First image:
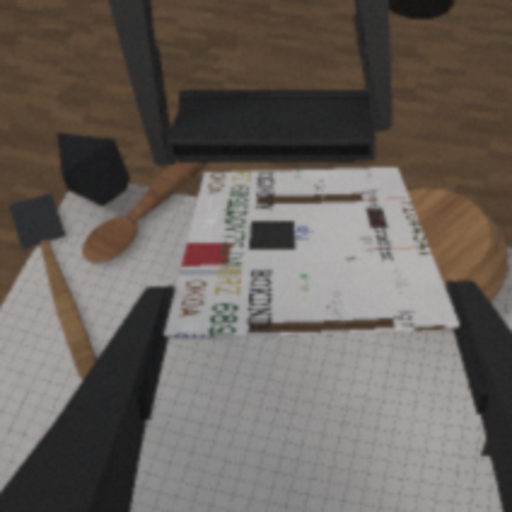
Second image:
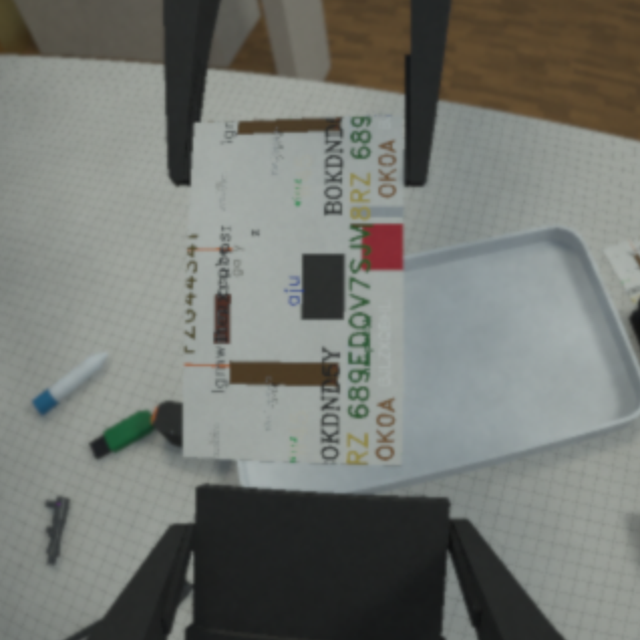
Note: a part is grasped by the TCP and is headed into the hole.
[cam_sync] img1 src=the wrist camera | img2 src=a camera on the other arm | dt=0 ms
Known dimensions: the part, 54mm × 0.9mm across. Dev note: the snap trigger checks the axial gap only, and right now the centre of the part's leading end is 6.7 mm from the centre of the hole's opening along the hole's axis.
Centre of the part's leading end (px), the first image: (301, 171)
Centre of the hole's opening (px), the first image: (270, 151)
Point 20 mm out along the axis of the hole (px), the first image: (268, 181)
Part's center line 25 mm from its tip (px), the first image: (303, 206)
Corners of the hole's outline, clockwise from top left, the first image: (172, 146), (369, 145), (369, 156), (173, 156)
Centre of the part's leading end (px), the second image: (289, 462)
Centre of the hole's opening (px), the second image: (321, 493)
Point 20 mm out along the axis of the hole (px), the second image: (325, 409)
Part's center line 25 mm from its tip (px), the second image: (291, 359)
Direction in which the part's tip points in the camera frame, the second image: [-0.01, 1.00, -0.09]
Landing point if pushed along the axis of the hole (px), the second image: (288, 489)
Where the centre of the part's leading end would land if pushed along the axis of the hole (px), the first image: (301, 161)
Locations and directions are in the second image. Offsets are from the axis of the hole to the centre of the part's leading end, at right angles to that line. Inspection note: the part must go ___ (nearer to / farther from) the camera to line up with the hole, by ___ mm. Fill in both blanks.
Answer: Nearer to, 4.4 mm
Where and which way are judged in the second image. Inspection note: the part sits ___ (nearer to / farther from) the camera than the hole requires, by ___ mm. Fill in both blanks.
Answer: Farther from, 4.4 mm
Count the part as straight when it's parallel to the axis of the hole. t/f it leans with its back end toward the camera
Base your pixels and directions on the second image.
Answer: true
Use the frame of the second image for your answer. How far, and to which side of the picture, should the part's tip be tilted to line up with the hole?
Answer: 2° to the left
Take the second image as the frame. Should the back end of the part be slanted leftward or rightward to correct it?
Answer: It should be slanted rightward.
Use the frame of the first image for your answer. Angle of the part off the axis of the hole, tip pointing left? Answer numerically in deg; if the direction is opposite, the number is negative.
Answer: 1
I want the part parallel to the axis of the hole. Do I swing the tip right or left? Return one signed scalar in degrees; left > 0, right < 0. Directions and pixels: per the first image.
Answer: -1
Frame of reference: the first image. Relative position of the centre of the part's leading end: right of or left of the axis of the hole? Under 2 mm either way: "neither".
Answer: Right
